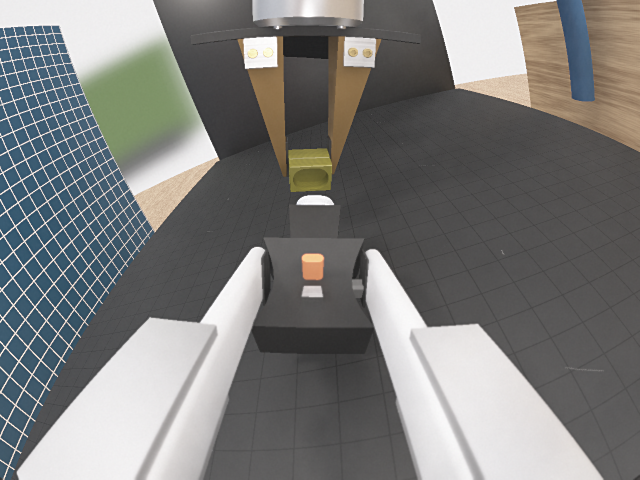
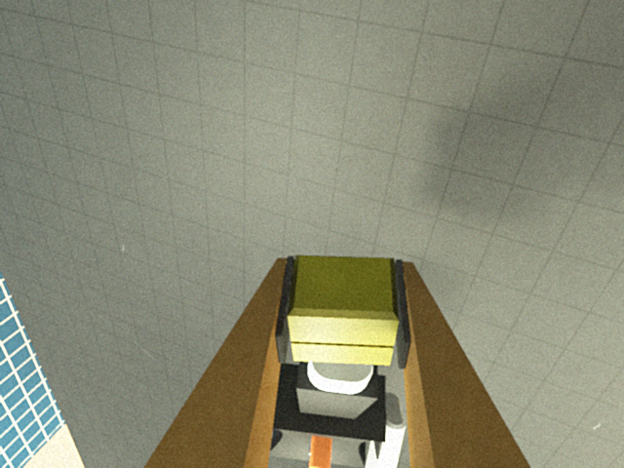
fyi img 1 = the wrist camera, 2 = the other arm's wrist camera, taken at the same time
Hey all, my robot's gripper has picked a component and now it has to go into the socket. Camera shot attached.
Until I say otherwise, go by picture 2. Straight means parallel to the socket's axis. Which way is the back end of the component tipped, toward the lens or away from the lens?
Away from the lens

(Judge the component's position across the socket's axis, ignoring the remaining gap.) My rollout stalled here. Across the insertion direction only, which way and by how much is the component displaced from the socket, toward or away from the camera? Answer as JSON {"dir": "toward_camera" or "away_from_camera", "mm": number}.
{"dir": "away_from_camera", "mm": 2.5}

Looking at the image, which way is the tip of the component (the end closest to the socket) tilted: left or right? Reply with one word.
right

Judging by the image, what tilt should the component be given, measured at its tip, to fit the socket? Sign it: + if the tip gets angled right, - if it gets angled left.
-7.2°
